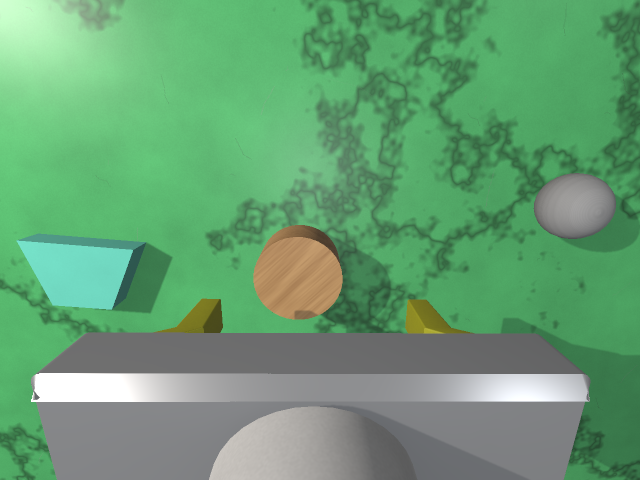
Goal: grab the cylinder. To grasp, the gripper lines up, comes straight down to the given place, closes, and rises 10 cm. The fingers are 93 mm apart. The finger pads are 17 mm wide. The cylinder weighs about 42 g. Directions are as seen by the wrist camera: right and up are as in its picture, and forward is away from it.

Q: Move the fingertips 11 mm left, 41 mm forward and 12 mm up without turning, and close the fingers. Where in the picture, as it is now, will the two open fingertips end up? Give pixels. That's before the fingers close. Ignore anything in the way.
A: (223, 280) and (372, 280)

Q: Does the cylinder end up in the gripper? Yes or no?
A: Yes
